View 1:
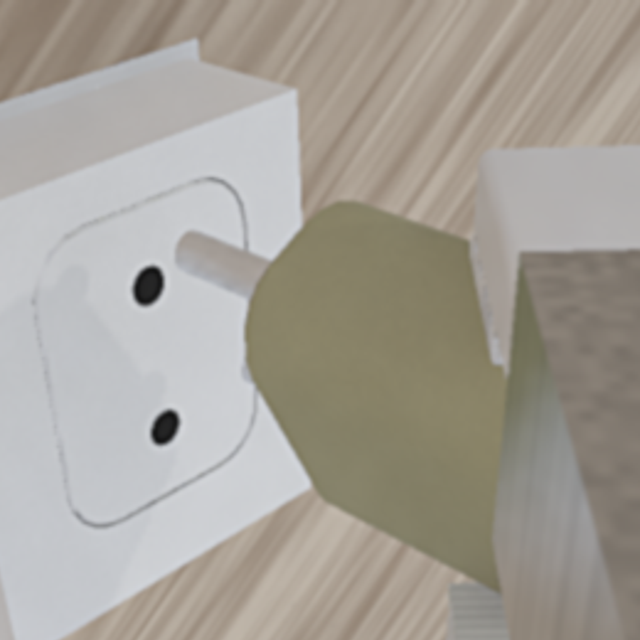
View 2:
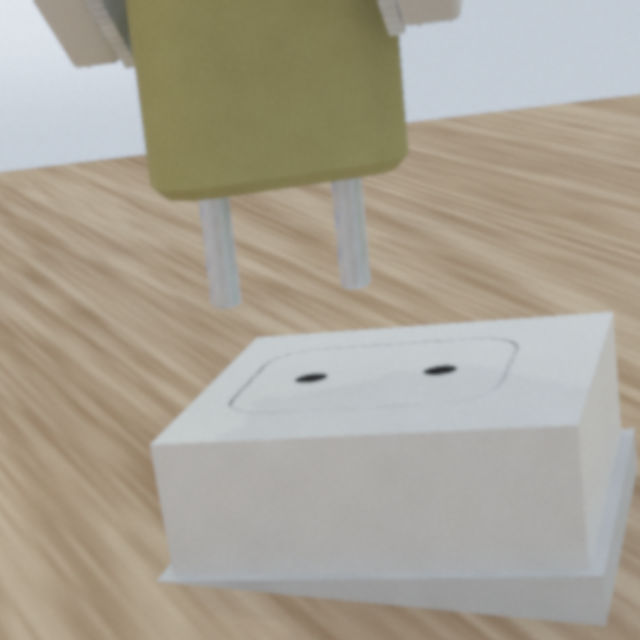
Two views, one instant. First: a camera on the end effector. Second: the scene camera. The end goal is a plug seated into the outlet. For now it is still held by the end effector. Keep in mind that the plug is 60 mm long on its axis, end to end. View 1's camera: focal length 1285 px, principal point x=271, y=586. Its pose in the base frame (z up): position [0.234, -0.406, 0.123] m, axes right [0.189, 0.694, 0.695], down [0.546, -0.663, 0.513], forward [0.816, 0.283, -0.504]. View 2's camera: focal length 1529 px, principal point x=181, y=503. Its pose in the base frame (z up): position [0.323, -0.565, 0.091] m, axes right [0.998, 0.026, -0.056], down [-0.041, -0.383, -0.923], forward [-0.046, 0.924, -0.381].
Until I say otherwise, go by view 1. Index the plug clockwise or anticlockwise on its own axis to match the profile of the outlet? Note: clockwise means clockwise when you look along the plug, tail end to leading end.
clockwise
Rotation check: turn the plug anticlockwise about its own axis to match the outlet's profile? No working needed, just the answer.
no
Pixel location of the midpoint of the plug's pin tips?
x=220, y=309
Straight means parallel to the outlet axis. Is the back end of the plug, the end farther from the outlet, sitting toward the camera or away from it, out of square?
Away from it
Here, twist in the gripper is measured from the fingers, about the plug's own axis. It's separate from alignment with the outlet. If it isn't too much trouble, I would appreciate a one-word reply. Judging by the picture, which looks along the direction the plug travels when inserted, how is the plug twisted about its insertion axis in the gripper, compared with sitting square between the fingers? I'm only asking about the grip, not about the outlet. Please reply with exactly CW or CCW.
CCW
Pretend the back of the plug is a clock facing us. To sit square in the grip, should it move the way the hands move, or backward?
It should move the way the hands move, 27°.
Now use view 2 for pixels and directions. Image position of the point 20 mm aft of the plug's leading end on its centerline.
x=276, y=155
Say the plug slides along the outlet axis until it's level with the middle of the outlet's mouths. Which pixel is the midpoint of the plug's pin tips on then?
x=303, y=378
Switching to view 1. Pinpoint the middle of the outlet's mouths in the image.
x=157, y=359
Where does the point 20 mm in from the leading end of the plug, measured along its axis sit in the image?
x=361, y=371
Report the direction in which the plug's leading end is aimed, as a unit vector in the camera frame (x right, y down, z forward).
[-0.72, -0.43, 0.54]
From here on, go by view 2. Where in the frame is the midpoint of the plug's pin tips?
x=291, y=296
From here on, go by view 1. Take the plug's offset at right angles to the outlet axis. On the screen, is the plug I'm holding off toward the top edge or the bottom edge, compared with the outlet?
top
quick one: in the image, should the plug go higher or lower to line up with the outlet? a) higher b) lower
b
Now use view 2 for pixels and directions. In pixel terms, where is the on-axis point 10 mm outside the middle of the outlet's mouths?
x=366, y=306
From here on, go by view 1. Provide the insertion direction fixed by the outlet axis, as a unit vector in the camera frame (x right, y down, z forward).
[-0.69, -0.43, 0.58]
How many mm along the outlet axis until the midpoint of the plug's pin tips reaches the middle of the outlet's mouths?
12.4 mm
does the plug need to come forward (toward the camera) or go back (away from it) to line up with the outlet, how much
back, 6.9 mm
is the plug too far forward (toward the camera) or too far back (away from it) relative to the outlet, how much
too far forward, 6.9 mm
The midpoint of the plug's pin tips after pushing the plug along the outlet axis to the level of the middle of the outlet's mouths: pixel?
x=147, y=276
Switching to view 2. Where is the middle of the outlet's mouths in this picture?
x=374, y=374
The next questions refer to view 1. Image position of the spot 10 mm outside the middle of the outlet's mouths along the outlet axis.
x=213, y=388
